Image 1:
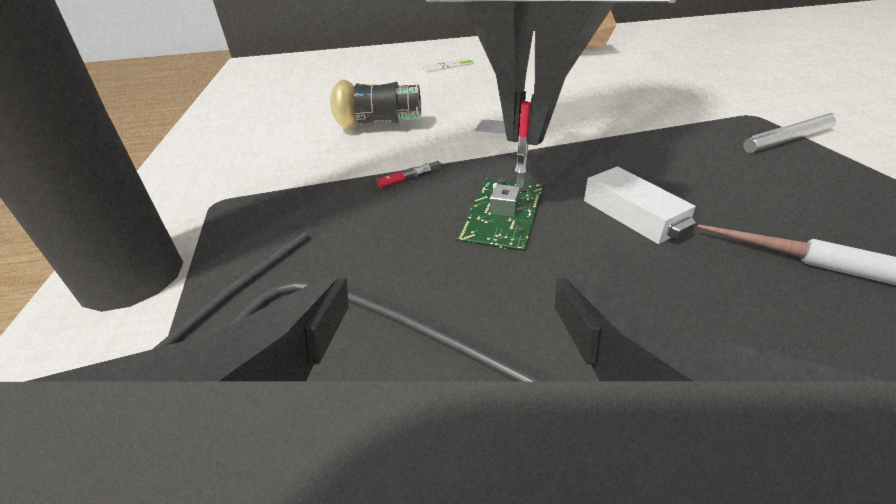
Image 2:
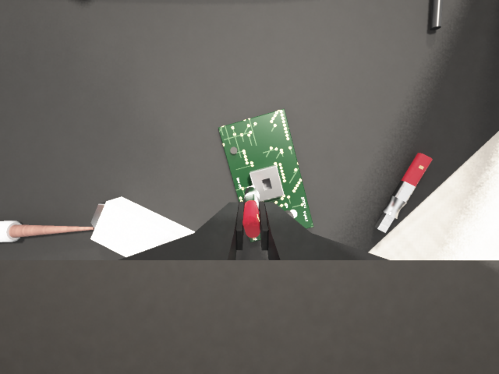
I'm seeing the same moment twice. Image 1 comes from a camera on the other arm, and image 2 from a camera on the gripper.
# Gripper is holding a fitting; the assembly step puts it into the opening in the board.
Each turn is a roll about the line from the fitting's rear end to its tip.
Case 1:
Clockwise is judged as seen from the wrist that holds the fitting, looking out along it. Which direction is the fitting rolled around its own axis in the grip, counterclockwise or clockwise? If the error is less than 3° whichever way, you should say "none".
counterclockwise
